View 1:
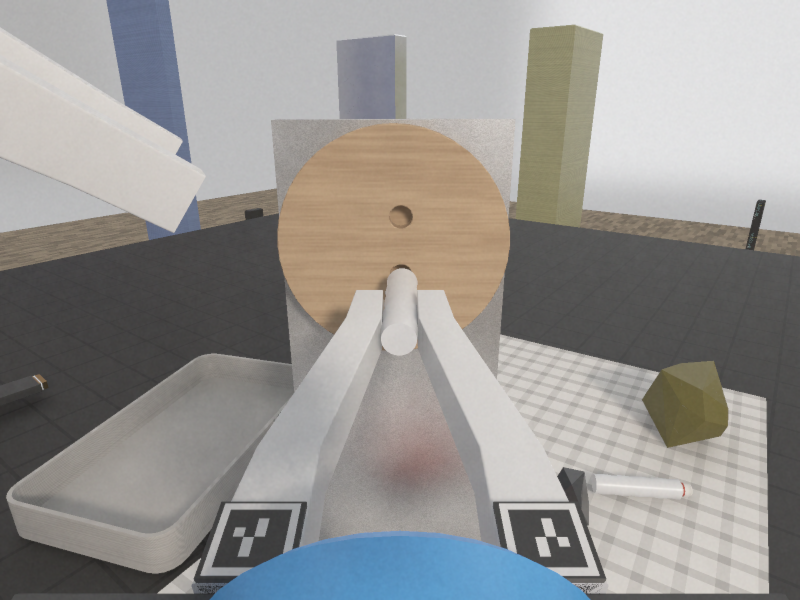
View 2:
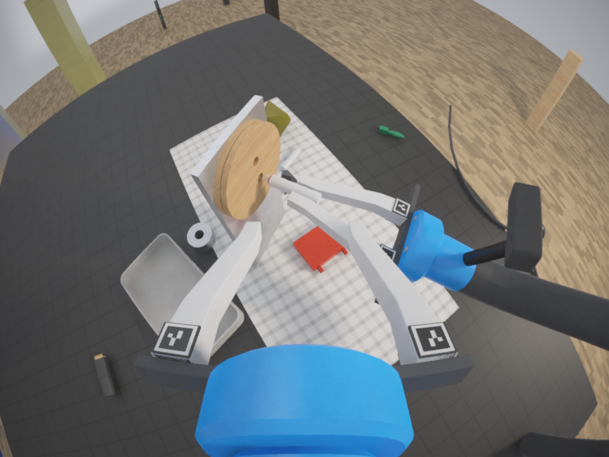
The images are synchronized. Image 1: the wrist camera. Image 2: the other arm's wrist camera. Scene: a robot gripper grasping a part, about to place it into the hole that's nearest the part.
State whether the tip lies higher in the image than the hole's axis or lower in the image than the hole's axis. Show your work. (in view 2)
Tip at [265, 178], hole at [260, 177]
Gap along the axis ≈ 5.8 mm
Pushed straight in, it lands at [260, 176]
Its miss has a component of 1.2 px toward the top of the picture
Scale that way ≈ 0.98 px/mm
Offset = 1.2 / 0.98 = 1.2 mm
=> Higher
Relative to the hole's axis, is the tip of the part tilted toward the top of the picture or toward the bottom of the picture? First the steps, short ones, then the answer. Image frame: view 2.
Tip at [265, 178]
50 mm back along its center line: [310, 196]
If it were straight, that would be at [311, 194]
The difference has a component of 1.9 px toward the bottom of the picture
At about 1.04 px/mm, that's 1.9 / 1.04 = 1.8 mm
Its rear end leans asin(1.8 / 50) = 2° that way, so its tip points toward the top of the picture
=> Up
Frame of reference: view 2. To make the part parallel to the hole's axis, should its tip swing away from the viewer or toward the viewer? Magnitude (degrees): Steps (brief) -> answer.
If it were straight, the part would be seen about 67° from end-on
It's seen about 68° from end-on
Its rear end leans 68 - 67 = 1° away from the viewer, so its tip points toward the viewer
=> 1° away
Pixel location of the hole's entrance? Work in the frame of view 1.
[400, 275]
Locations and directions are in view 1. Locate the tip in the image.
[402, 276]
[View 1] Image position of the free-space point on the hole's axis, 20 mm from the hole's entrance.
[401, 290]
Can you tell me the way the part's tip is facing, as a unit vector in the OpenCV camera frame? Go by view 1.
[0.02, -0.38, 0.92]
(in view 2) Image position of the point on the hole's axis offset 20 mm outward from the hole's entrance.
[277, 183]
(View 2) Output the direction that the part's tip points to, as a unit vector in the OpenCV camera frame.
[-0.90, -0.39, 0.19]
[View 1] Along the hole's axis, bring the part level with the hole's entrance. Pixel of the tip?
[402, 272]
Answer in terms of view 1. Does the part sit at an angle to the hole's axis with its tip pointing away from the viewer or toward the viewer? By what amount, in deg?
2° toward
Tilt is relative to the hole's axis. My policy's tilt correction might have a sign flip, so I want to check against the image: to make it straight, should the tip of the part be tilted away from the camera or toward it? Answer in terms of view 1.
The tip should be tilted away from the camera.
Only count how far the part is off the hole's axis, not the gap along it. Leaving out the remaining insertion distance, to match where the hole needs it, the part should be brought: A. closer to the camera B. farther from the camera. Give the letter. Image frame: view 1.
B
